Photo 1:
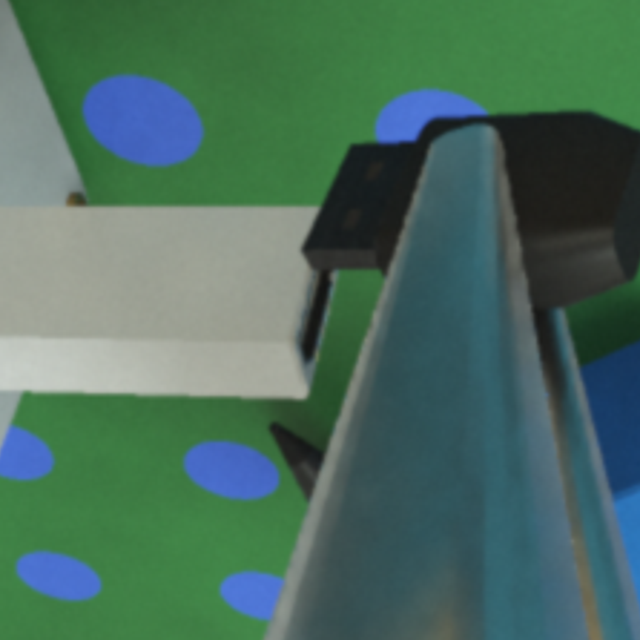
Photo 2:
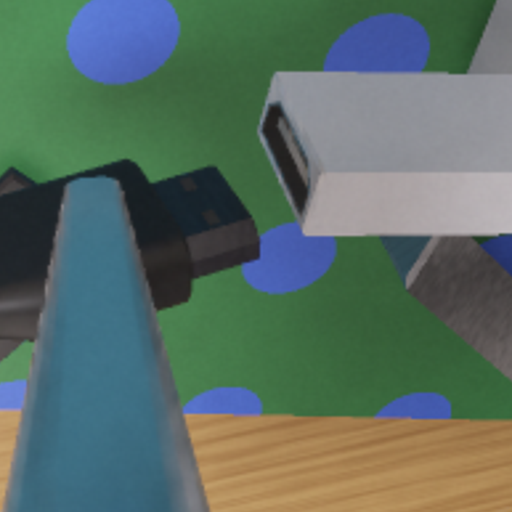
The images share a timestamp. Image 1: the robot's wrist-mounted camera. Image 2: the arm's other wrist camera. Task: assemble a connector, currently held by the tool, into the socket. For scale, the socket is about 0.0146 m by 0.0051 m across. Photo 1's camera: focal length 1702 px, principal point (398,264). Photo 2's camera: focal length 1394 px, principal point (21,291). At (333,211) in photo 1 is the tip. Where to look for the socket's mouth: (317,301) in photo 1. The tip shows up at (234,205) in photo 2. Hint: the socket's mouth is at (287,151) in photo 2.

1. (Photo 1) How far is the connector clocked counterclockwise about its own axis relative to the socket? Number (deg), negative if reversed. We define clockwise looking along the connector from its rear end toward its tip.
1

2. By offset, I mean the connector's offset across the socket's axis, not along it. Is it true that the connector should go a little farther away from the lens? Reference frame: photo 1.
Yes

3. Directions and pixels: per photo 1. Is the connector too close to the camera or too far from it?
Too close

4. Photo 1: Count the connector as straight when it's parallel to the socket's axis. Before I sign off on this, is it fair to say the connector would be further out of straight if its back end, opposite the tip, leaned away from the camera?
No
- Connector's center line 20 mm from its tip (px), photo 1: (524,208)
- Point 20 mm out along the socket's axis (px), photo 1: (518,303)
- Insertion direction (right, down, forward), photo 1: [-0.98, -0.01, 0.22]
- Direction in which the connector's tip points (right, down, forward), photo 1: [-0.88, 0.00, 0.48]
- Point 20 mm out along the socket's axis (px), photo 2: (106,151)
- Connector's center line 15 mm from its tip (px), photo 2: (110,242)
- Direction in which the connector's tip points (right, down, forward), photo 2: [0.94, -0.29, 0.17]
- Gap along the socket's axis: 2.9 mm
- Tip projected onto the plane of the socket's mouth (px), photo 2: (258,205)
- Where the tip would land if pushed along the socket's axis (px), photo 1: (303,211)

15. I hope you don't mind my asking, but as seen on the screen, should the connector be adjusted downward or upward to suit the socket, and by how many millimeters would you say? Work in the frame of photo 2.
Upward, 5.9 mm

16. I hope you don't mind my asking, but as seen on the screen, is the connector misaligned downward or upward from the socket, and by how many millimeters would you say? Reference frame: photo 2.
Downward, 5.9 mm
